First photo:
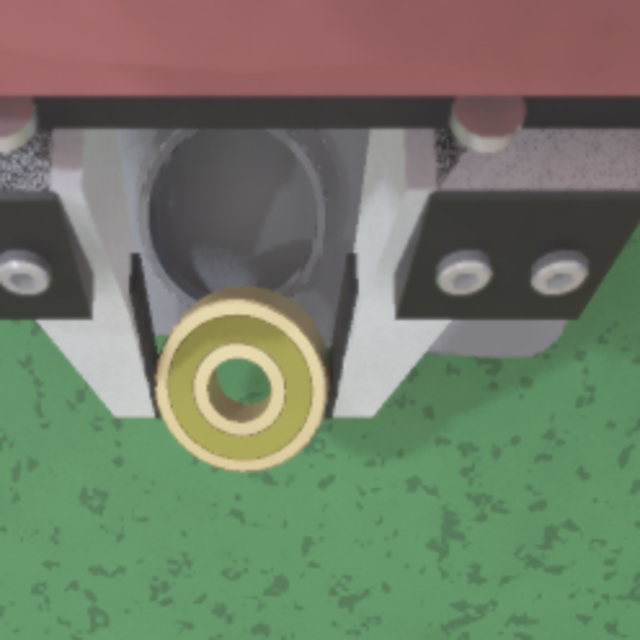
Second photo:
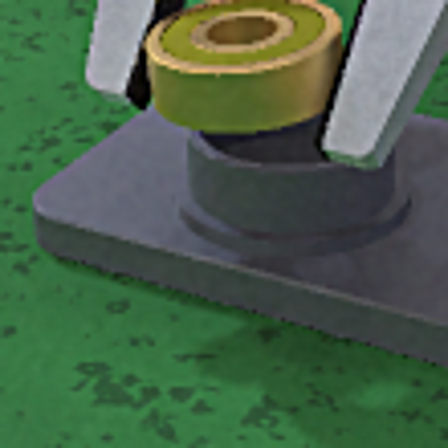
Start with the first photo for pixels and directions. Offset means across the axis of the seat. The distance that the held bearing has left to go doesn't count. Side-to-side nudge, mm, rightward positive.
-3 mm
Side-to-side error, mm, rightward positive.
3 mm
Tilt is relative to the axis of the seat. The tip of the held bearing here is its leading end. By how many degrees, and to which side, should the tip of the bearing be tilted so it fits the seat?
5° to the left
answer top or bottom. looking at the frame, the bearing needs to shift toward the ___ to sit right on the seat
top
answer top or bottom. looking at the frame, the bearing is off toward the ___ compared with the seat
bottom
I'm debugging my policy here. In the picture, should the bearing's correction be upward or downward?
Upward
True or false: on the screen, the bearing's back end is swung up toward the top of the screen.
False
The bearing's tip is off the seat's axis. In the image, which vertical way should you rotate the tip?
Down
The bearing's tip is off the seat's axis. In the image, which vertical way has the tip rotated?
Up
